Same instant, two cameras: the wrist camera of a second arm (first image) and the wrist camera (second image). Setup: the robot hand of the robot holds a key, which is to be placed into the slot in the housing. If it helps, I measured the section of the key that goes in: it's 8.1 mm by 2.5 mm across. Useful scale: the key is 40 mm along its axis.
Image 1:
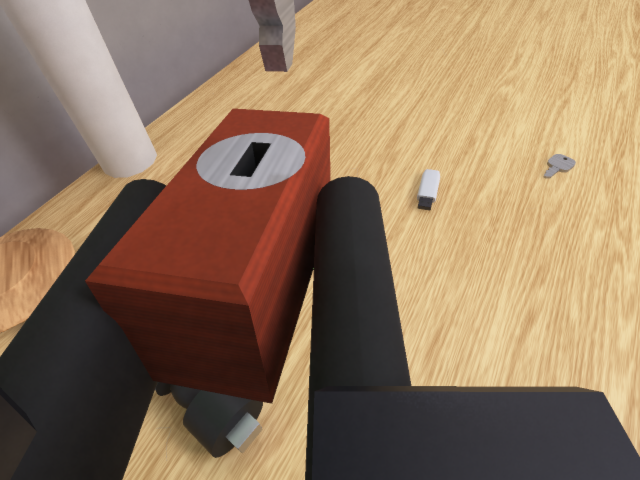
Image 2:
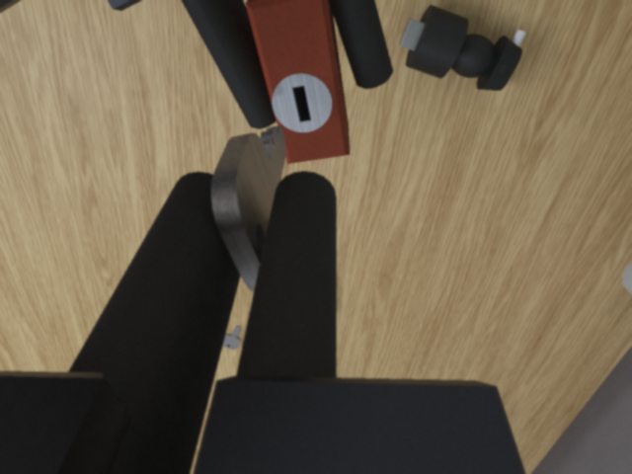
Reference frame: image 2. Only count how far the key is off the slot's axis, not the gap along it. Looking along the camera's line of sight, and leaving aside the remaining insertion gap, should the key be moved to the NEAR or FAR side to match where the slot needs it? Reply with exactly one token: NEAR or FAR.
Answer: NEAR
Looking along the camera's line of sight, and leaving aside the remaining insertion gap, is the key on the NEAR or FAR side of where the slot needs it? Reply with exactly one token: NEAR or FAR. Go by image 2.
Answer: FAR
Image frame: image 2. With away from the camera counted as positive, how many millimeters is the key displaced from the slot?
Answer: 2 mm
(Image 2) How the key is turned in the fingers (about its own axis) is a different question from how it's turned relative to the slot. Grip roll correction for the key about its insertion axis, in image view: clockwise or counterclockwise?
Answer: clockwise
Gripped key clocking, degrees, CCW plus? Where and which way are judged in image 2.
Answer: +11°
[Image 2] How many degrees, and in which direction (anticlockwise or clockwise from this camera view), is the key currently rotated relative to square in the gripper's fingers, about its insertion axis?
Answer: 11°, anticlockwise
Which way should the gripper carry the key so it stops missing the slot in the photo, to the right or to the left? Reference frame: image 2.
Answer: It should carry it to the right.
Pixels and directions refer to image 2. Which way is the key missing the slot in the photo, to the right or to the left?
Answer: It's missing it to the left.
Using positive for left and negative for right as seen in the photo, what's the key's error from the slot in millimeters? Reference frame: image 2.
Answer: +4 mm
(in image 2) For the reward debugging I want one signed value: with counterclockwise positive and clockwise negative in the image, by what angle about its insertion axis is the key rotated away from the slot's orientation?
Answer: 2°
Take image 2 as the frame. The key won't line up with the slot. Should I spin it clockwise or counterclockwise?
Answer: Spin it 2° clockwise.
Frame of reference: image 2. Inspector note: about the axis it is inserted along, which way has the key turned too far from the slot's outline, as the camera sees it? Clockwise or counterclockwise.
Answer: counterclockwise
